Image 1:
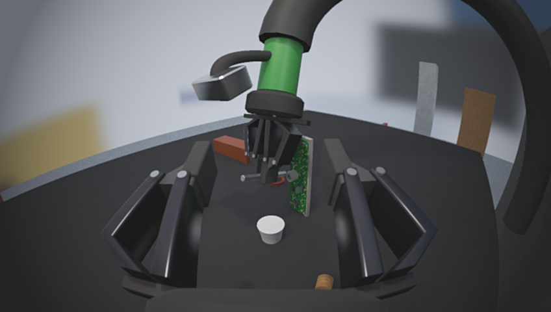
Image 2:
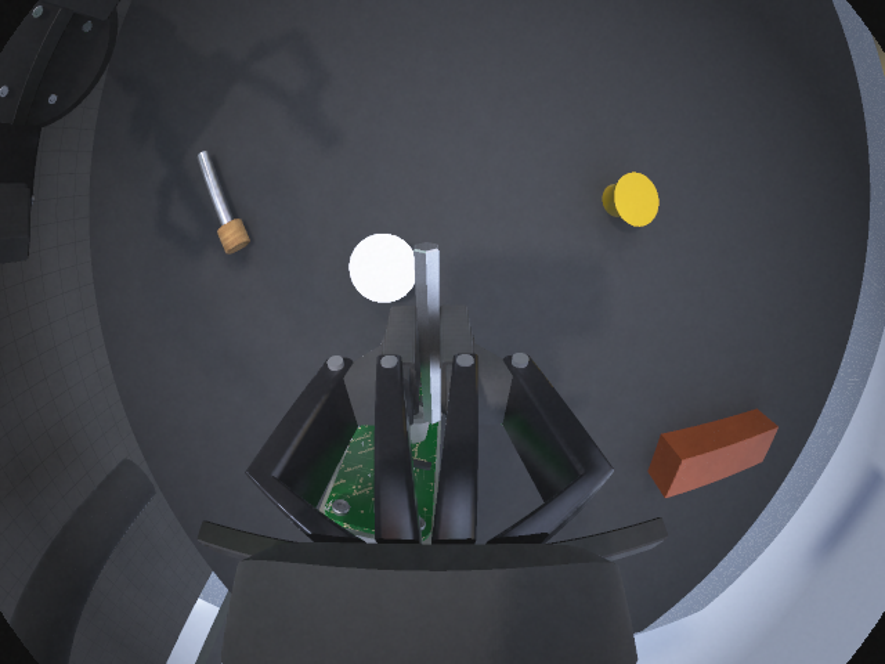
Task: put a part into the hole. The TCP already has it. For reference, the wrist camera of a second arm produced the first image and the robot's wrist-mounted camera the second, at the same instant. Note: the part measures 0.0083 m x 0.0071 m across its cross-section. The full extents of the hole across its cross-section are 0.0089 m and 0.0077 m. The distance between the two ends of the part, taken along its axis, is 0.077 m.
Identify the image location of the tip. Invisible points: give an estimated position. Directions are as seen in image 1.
(284, 174)
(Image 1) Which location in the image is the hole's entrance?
(289, 176)
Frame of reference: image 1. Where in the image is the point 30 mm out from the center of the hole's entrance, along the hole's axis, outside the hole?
(271, 183)
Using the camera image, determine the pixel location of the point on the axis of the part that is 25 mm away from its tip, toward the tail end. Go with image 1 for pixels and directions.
(273, 175)
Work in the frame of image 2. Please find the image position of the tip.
(432, 417)
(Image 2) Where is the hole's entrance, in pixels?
(414, 413)
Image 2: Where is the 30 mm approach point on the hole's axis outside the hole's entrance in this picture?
(427, 352)
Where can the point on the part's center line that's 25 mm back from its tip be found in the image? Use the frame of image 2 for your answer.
(430, 376)
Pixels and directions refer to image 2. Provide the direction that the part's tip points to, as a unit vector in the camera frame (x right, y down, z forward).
[0.00, 0.80, 0.60]
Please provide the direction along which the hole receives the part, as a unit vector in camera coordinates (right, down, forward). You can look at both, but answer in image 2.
[-0.22, 0.92, 0.33]
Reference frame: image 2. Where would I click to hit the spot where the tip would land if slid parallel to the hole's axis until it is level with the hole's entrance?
(431, 419)
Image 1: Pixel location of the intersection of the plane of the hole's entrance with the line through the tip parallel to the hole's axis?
(285, 173)
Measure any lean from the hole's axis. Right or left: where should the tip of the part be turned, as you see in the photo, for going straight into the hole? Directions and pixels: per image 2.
left
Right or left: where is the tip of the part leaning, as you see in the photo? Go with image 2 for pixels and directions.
right
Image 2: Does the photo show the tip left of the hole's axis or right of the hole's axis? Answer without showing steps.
Right
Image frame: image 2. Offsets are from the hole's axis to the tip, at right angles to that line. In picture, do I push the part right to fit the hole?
No
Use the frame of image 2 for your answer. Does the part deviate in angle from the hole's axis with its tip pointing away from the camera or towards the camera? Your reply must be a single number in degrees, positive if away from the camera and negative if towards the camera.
19
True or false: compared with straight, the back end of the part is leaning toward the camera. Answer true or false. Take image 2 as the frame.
true
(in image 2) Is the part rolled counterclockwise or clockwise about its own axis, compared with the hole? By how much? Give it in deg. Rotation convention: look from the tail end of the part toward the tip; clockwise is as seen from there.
Unclear from this view: probably between 6° clockwise and 25° counterclockwise. A closer look or another angle would help.
